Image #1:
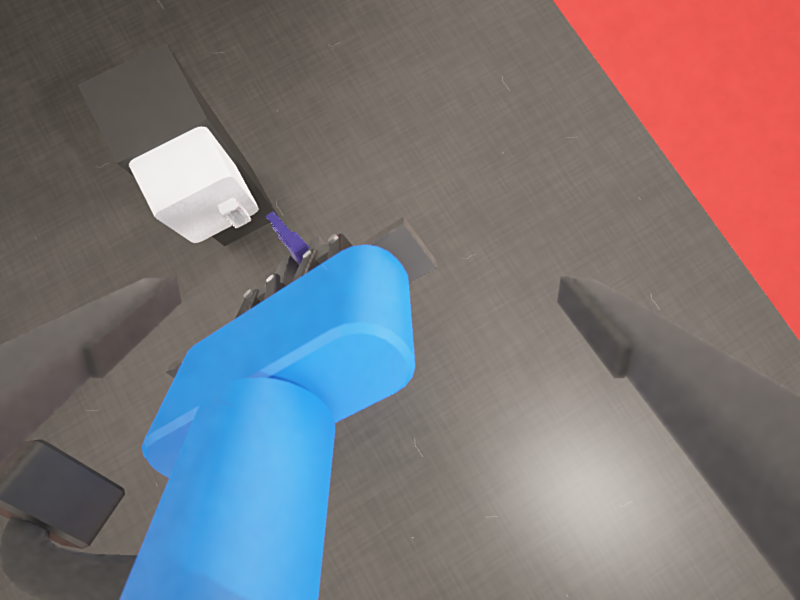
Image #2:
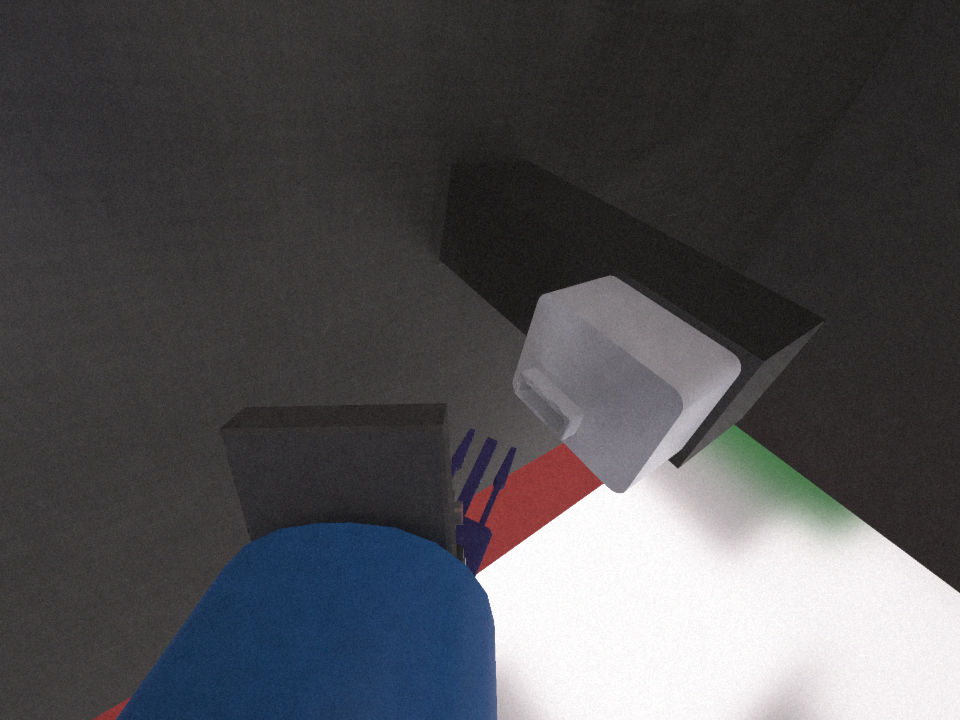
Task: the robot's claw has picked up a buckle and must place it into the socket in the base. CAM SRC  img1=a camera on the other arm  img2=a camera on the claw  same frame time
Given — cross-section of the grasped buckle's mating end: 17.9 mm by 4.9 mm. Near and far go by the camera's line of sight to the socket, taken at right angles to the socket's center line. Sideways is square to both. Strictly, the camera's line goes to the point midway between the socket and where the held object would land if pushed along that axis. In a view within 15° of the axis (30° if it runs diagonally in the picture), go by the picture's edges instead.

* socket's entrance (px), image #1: (237, 218)
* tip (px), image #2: (492, 441)
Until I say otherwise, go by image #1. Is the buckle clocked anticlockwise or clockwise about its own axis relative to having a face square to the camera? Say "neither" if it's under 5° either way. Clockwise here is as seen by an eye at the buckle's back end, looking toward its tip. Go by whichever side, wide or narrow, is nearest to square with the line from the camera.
clockwise
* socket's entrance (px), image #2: (540, 405)
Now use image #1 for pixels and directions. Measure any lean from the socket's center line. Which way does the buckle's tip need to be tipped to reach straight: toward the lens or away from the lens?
Toward the lens, by 32°.
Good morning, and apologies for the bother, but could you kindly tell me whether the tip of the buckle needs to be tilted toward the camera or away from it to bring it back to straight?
Toward
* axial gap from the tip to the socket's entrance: 11.3 mm
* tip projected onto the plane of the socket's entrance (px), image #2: (518, 428)
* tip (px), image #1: (275, 224)
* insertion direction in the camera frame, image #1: [-0.49, -0.86, 0.14]
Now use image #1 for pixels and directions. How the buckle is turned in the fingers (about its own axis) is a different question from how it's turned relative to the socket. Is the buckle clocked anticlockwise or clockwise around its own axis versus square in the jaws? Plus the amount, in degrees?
21° clockwise
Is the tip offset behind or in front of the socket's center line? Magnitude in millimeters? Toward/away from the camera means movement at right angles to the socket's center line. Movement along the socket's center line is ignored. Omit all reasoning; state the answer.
3.2 mm behind
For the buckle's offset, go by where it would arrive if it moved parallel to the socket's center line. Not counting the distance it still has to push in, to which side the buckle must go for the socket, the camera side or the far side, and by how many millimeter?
To the camera side, 3.2 mm.
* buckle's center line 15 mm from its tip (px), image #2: (473, 481)
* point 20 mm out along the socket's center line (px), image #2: (489, 430)
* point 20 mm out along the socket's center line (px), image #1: (254, 249)
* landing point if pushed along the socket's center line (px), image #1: (266, 207)
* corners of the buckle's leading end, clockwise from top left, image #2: (470, 427), (516, 448), (513, 455), (468, 435)
